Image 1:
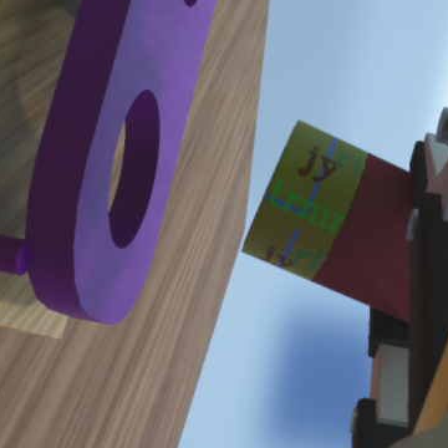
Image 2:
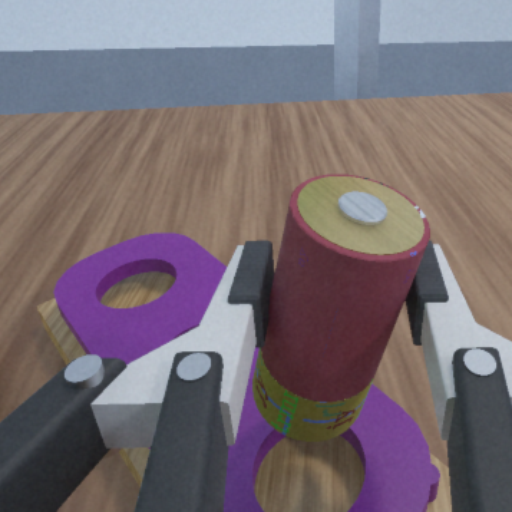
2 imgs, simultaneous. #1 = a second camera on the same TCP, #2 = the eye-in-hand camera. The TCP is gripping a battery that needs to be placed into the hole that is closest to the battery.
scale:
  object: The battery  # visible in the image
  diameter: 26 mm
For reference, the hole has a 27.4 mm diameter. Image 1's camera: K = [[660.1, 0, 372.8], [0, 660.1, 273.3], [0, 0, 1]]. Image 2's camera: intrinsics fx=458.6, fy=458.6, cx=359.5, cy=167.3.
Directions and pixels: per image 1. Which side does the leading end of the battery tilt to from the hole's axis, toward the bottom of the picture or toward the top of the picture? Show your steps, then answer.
Leading end at (268, 185)
20 mm back along its center line: (368, 230)
If it were straight, that would be at (376, 208)
The difference has a component of 23.1 px toward the bottom of the picture
At about 5.41 px/mm, that's 23.1 / 5.41 = 4.3 mm
Its tail end leans asin(4.3 / 20) = 12° that way, so its leading end points toward the top of the picture
=> Up
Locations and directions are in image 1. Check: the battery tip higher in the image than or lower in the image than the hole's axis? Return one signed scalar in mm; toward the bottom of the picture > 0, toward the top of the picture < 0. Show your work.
Leading end at (268, 185), hole at (136, 170)
Gap along the axis ≈ 22.0 mm
Pushed straight in, it lands at (145, 159)
Its miss has a component of 12.6 px toward the top of the picture
Scale that way ≈ 5.77 px/mm
Offset = 12.6 / 5.77 = 2.2 mm
=> -2.2
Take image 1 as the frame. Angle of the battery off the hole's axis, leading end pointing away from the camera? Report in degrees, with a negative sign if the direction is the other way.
-4
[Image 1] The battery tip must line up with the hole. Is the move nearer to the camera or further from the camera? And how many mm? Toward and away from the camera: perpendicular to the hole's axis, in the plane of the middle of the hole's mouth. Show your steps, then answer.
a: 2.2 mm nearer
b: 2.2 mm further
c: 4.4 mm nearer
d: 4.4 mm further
Image 1: leading end at (268, 185), hole at (136, 170)
Image 2: leading end at (309, 385), hole at (309, 465)
Let g be the gap along the axis, d the offset away from image 1's camera, and s the offset downward in image 1
s ≈ -2.2 mm
In image 1 it looks 22.4 mm out along the axis: 0.97 g + 0.25 d = 22.4
In image 2 it looks 15.4 mm out along the axis: 0.51 g + 0.71 d - 0.49 s = 15.4
Solving: g = 22.0 mm, d = 4.4 mm
=> c
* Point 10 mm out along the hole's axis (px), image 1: (195, 182)
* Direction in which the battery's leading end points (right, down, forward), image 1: [-0.90, -0.39, -0.19]
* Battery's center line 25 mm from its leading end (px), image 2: (332, 309)
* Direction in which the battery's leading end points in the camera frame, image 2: [-0.24, 0.85, 0.46]
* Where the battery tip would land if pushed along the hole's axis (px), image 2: (311, 445)
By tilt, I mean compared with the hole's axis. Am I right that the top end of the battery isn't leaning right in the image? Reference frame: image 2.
No
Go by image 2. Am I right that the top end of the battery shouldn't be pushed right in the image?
Yes
